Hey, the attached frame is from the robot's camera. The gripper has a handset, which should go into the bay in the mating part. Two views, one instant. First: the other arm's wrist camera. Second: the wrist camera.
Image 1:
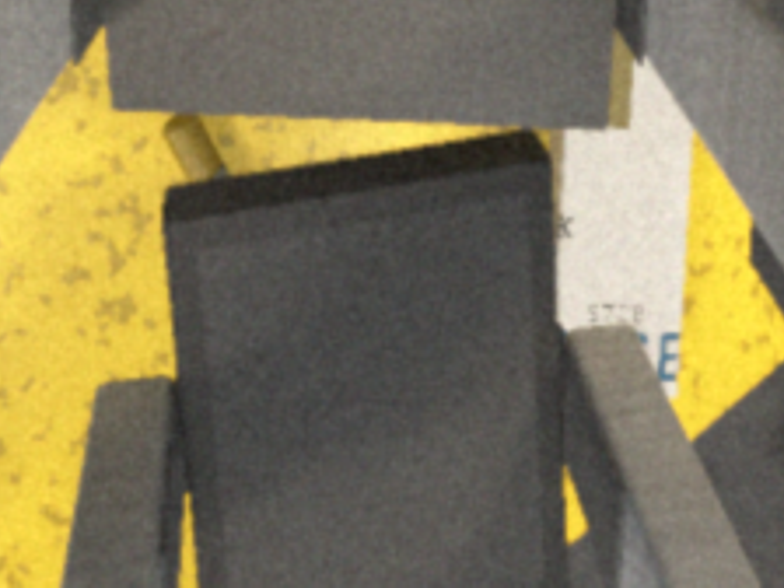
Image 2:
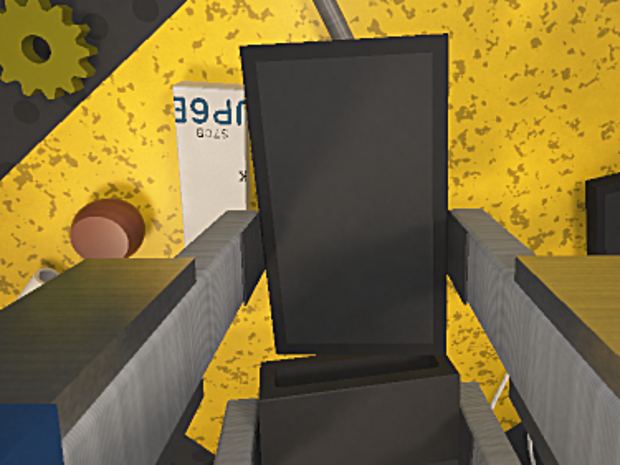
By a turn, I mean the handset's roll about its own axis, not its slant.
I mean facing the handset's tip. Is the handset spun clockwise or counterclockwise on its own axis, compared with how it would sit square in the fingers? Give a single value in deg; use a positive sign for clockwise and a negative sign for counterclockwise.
-3

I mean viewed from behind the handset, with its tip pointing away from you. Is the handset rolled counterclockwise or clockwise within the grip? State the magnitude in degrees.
clockwise, 3°
